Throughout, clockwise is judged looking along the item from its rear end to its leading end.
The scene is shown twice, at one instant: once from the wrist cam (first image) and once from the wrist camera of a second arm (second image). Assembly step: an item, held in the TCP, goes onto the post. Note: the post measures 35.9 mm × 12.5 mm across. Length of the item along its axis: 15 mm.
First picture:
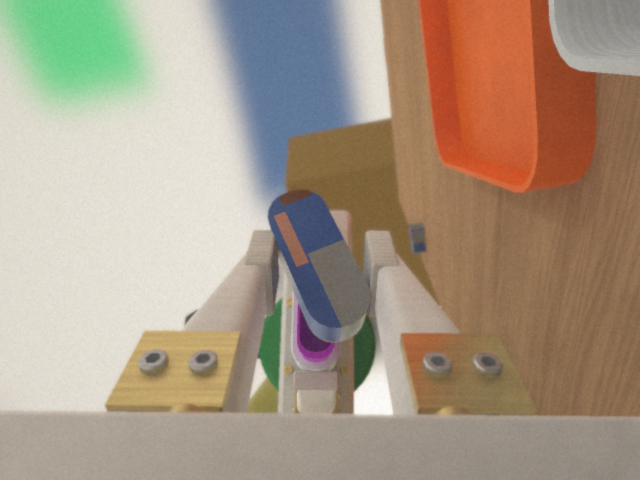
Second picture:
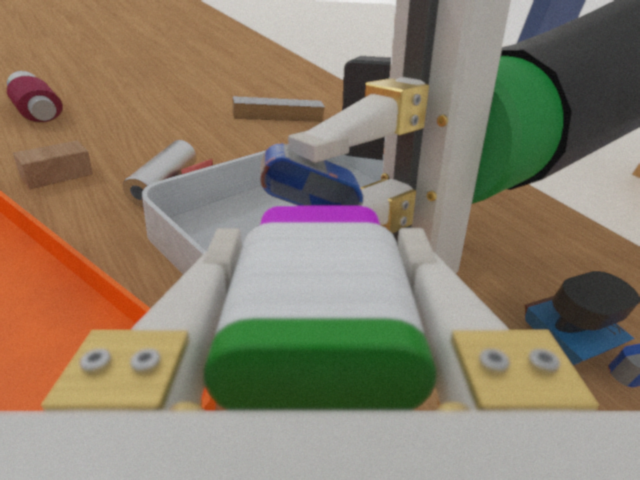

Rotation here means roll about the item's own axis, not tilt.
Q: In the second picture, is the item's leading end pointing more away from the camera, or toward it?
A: Toward
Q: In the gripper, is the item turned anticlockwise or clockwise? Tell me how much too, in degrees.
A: Anticlockwise, 24.4°
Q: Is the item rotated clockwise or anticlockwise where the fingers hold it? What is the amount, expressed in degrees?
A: Anticlockwise, 24.4°
